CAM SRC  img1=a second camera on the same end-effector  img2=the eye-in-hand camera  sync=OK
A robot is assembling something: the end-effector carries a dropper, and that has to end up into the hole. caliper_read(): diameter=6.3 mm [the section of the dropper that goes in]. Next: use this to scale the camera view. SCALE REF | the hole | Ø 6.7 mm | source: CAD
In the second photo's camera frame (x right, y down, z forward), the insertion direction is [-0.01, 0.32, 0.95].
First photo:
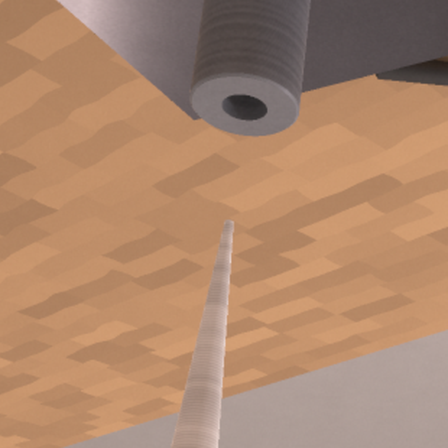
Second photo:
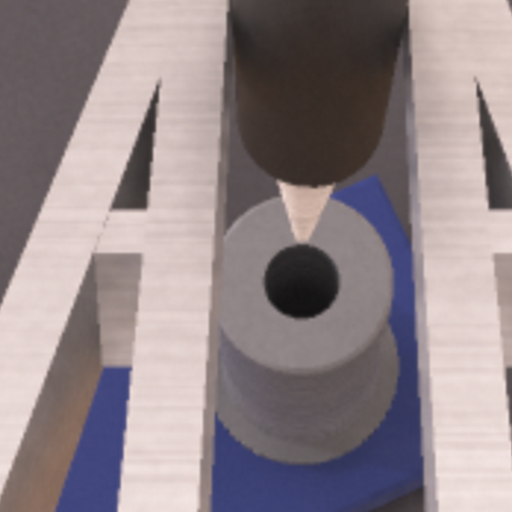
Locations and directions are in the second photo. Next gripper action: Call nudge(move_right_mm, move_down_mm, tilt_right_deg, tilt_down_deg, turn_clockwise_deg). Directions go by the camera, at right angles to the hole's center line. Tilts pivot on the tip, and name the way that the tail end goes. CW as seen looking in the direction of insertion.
nudge(0.0, -0.7, -1, -3, 0)
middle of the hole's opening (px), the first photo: [244, 107]
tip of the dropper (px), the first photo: [229, 222]
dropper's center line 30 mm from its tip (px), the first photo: [198, 420]
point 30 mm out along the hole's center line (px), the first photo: [222, 289]
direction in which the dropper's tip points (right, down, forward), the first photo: [0.03, -0.89, 0.46]
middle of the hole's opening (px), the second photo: [301, 281]
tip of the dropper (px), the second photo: [302, 234]
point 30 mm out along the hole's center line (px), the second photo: [302, 192]
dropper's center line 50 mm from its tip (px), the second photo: [314, 68]
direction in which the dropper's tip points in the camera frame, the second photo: [-0.02, 0.27, 0.96]
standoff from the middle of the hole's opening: 19.8 mm
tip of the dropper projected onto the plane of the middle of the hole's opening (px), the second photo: [302, 289]
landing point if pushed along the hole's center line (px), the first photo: [243, 105]
